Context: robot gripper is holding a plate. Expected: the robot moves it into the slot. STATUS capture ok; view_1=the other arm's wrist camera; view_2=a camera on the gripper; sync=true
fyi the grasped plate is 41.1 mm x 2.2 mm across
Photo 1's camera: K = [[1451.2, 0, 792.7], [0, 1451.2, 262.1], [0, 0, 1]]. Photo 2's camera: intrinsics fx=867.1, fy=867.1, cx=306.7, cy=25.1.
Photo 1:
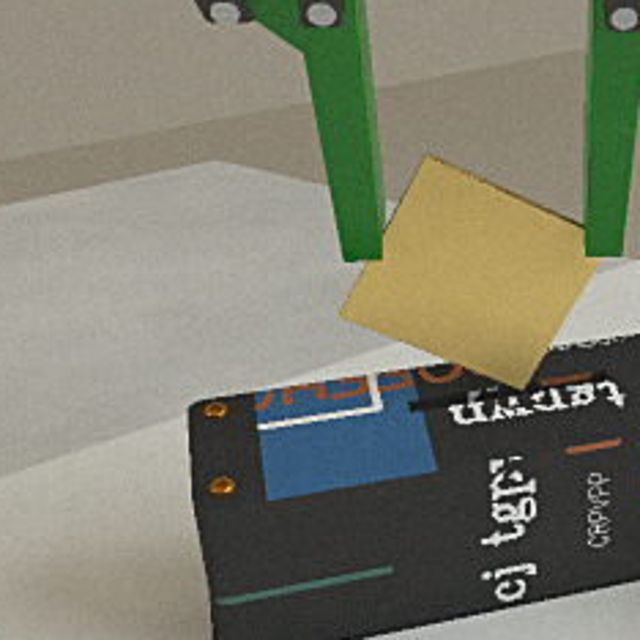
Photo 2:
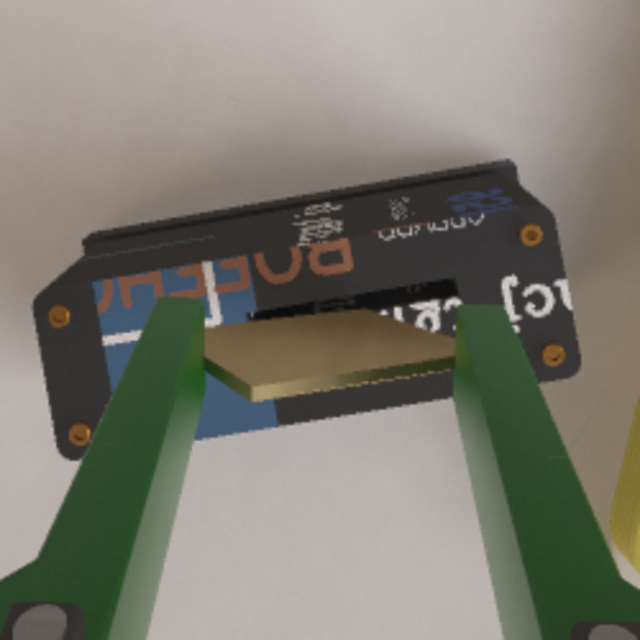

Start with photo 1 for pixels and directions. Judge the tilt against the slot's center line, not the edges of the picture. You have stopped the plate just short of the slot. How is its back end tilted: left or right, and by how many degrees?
Right, 29°

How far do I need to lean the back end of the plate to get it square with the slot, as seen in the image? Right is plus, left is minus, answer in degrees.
-29°

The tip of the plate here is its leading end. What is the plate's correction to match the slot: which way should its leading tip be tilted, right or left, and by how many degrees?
Right, 29 degrees

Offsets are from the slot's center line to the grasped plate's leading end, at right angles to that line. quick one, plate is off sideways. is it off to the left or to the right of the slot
to the left

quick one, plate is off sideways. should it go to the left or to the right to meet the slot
to the right

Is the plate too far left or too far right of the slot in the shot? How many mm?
Left, 16 mm

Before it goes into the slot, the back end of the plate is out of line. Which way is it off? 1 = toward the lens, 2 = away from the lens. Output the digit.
2

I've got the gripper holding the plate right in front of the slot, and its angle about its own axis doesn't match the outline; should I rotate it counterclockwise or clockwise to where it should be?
Rotate it 11° counterclockwise.
